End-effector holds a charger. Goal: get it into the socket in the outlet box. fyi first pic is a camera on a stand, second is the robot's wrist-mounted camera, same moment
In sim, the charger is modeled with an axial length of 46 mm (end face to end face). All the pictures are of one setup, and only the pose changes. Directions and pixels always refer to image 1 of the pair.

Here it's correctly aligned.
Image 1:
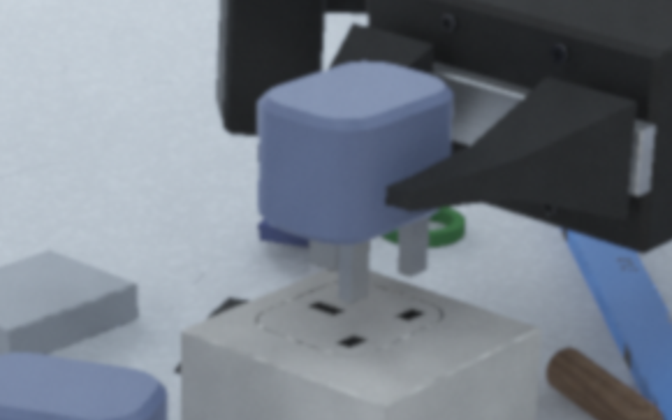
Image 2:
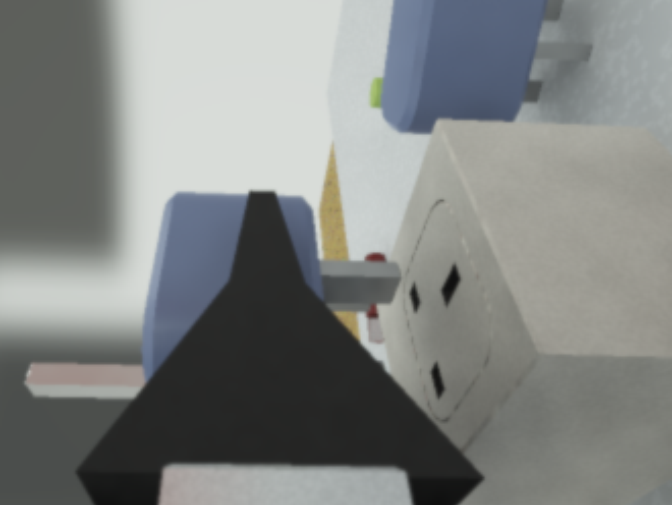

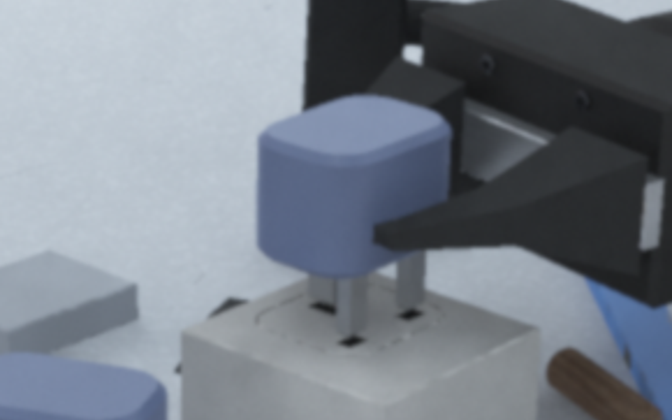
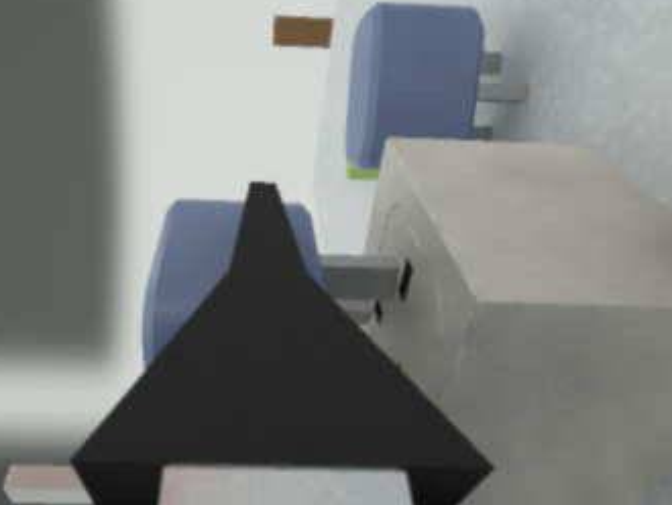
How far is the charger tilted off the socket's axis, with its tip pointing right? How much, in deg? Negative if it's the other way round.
0
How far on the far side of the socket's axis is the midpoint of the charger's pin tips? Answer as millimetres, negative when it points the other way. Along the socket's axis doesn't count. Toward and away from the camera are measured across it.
0.2
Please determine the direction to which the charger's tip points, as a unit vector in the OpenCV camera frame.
[-0.06, 0.90, 0.43]

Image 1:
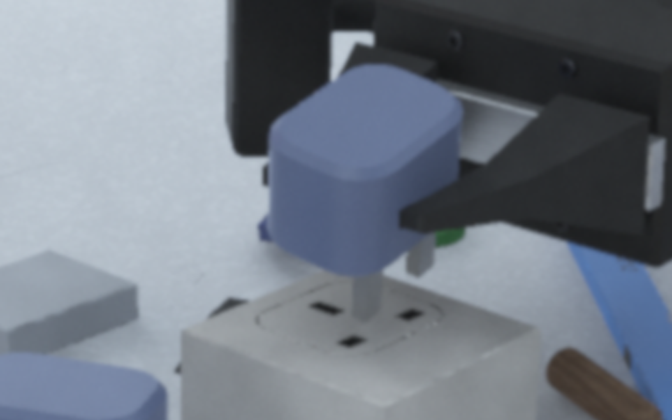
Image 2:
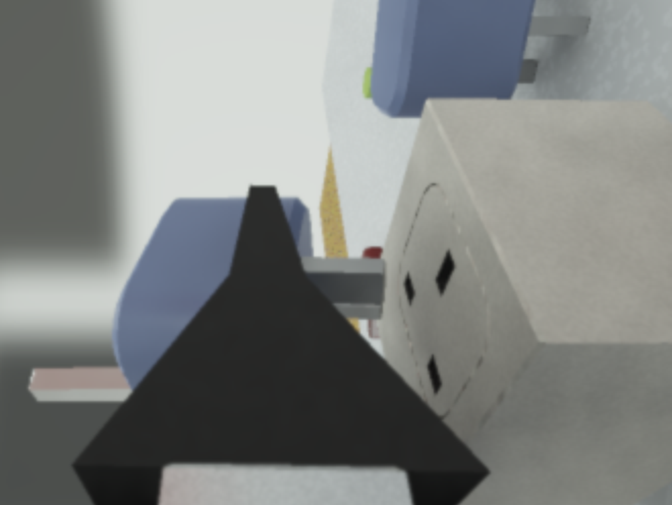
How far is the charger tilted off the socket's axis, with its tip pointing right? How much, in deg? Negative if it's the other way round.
-1
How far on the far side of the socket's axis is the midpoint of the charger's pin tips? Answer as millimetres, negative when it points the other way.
0.9
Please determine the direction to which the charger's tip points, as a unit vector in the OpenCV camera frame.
[-0.09, 0.76, 0.64]

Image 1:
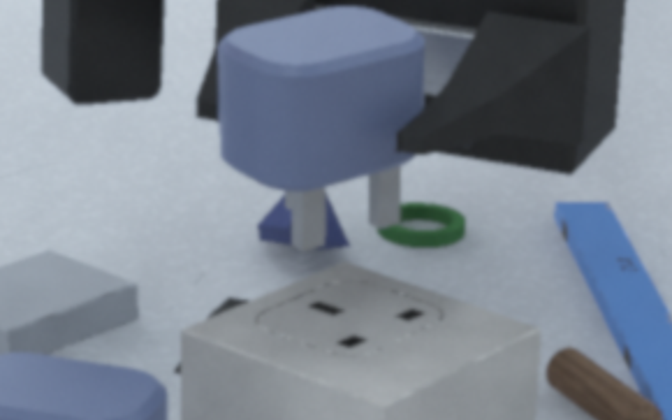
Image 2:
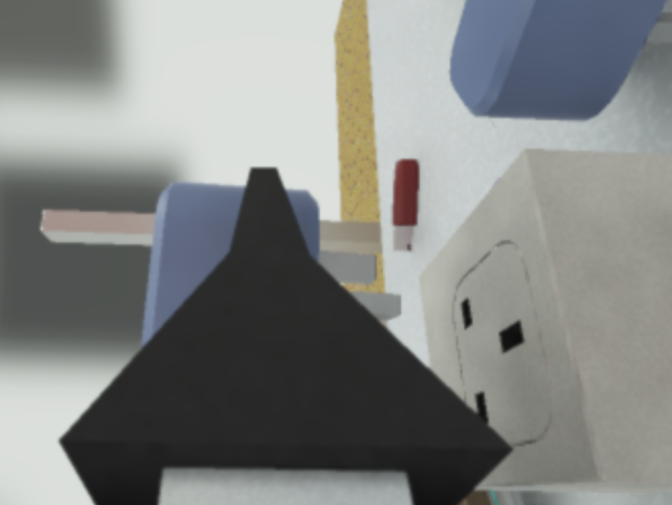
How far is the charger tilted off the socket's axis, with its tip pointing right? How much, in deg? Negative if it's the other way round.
1
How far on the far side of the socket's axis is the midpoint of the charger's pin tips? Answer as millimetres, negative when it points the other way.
-0.5
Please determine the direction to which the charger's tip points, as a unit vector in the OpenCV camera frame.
[-0.05, 0.88, 0.47]
